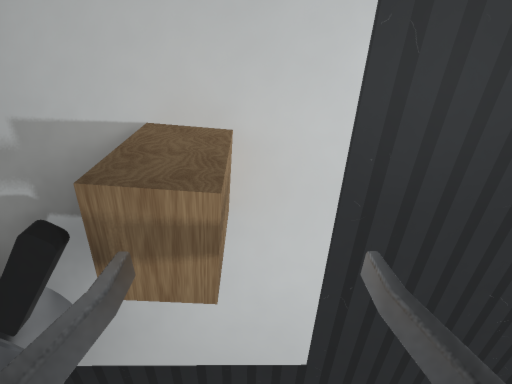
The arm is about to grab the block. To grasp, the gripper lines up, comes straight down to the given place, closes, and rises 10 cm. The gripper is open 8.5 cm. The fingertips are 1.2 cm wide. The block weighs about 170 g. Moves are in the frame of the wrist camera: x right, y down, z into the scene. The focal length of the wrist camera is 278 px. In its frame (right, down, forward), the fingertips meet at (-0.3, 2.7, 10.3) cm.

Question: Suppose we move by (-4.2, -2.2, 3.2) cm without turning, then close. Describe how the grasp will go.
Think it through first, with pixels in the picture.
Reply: Open fingertips: (74, 202) and (252, 202)
Their height above the table: 6.2 cm
Way in: clear.
The fingers overlap it by 2.2 cm from their tips.
Width at the pads: 5.5 cm
Once gripped, the pads press on it head-on.
Weight: about 170 g
Center of mass: (177, 201), 1.2 cm horizontally from the middle of where it's gripped
The pads can hold that.
Answer: It's held firmly, and lifts cleanly.

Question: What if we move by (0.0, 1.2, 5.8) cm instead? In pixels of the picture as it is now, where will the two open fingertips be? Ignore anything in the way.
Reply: (177, 259) and (324, 259)

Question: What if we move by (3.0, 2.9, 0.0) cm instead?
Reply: (215, 344) and (445, 342)

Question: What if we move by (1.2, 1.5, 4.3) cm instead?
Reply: (192, 272) and (354, 272)

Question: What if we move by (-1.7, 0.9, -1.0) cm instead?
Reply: (69, 298) and (324, 296)
